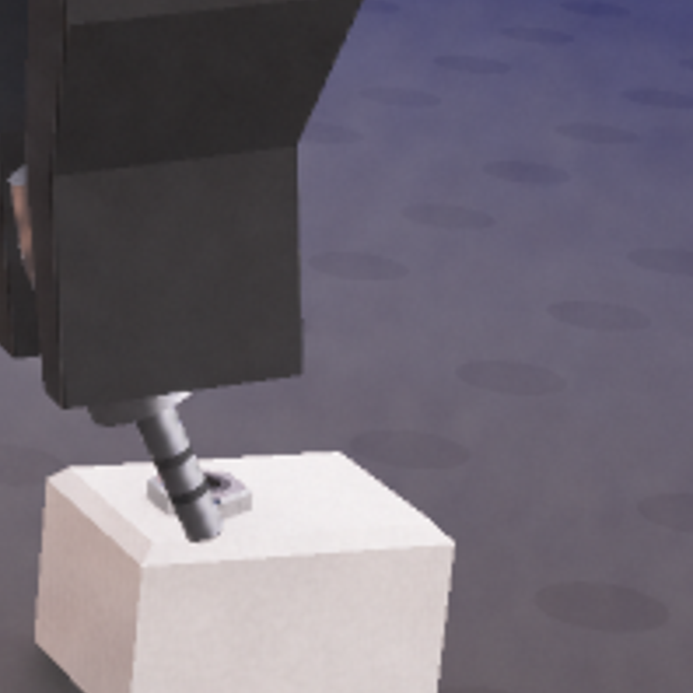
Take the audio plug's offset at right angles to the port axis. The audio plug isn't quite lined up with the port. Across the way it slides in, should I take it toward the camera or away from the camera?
away
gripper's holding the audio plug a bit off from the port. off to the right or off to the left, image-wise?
to the right
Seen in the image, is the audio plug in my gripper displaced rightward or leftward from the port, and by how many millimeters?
Rightward, 1.1 mm
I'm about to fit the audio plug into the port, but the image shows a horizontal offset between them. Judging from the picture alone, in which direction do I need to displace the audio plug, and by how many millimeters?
Left, 1.1 mm.
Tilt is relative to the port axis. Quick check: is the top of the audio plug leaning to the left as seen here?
Yes.
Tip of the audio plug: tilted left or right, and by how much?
Right by 27°
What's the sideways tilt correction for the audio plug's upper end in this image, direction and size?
Right, 27°
